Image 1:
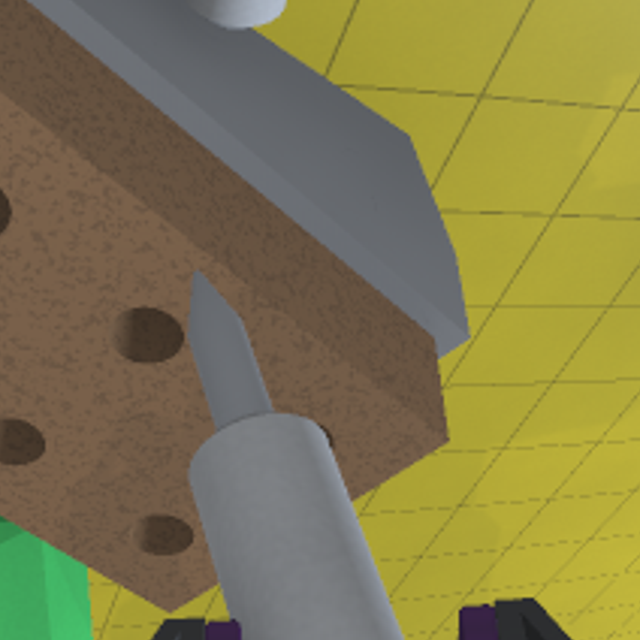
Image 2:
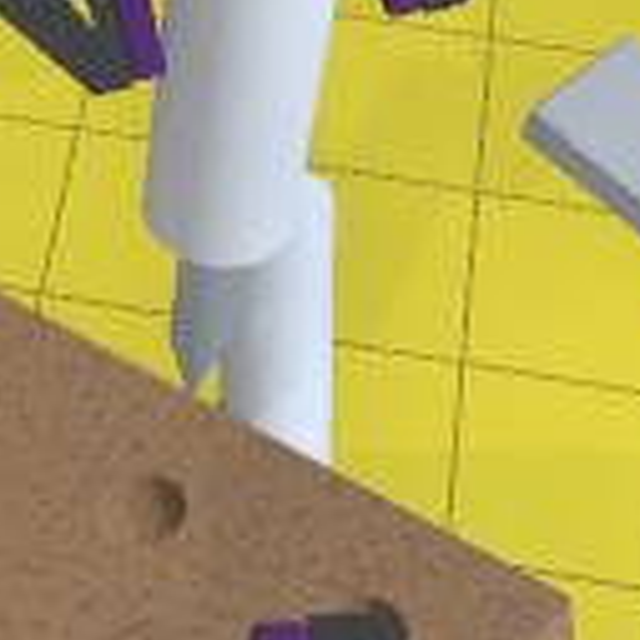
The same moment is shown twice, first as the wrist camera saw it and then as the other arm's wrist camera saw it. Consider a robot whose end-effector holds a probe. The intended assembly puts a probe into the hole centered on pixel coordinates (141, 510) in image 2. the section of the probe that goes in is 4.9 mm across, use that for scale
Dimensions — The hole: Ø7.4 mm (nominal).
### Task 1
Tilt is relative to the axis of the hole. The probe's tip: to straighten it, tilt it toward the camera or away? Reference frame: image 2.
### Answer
Toward, by 6°.
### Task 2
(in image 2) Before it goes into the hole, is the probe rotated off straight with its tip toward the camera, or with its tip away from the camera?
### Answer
It's rotated with its tip away from the camera.
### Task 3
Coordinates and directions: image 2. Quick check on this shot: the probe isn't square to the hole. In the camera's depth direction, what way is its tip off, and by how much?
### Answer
Away from the camera, 6°
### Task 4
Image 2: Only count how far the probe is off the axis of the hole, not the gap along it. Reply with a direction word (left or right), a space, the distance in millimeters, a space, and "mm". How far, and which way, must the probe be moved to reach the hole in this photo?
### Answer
left 6.5 mm
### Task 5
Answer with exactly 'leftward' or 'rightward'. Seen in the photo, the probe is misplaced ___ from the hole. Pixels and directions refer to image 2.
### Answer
rightward
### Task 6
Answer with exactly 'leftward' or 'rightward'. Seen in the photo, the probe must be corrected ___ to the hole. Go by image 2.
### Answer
leftward
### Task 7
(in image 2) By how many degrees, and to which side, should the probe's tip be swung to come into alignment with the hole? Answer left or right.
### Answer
14 degrees, right
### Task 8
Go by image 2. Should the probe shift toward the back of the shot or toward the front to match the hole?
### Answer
Toward the front
